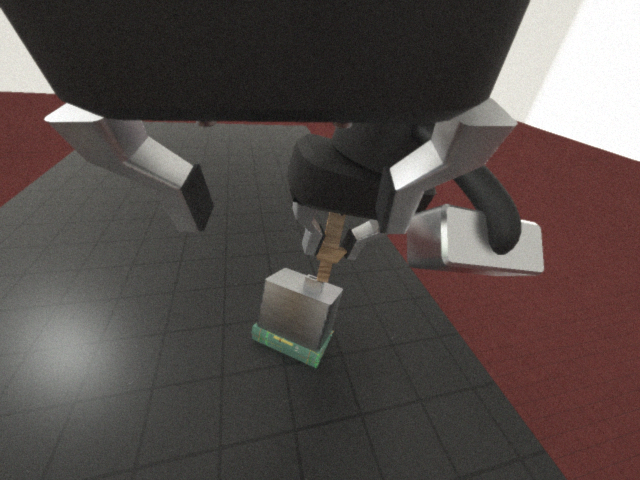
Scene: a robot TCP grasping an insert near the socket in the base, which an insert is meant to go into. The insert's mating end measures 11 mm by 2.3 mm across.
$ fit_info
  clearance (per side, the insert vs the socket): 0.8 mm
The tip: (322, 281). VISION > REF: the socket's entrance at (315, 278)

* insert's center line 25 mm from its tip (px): (327, 255)
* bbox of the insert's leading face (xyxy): [316, 279, 327, 282]
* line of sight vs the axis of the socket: 67.9°
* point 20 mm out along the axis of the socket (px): (320, 258)
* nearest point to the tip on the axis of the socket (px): (315, 278)
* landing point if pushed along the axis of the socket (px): (322, 281)
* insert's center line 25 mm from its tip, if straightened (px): (328, 256)

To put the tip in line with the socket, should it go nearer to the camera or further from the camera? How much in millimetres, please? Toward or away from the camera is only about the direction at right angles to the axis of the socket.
Unclear from this view: somewhere between 0.0 mm and 10.0 mm further. A closer look or another angle would help.

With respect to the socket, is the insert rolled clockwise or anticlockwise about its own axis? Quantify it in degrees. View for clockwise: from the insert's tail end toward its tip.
Unclear from this view: somewhere between 10.0° anticlockwise and 50.0° anticlockwise. A closer look or another angle would help.

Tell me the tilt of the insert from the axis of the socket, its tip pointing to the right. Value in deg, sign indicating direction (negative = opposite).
1.5

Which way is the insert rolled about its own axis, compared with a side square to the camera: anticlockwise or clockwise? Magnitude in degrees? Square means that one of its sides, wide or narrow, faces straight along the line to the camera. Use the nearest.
Can't tell exactly from this view: probably between 22.0° clockwise and 17.0° anticlockwise. I'd look again from closer, or from another side.

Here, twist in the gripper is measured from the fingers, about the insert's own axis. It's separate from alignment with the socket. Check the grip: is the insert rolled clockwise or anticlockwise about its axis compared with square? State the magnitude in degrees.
Hard to tell from this view: probably between 32.0° clockwise and 8.0° anticlockwise. I'd look again from closer, or from another side.
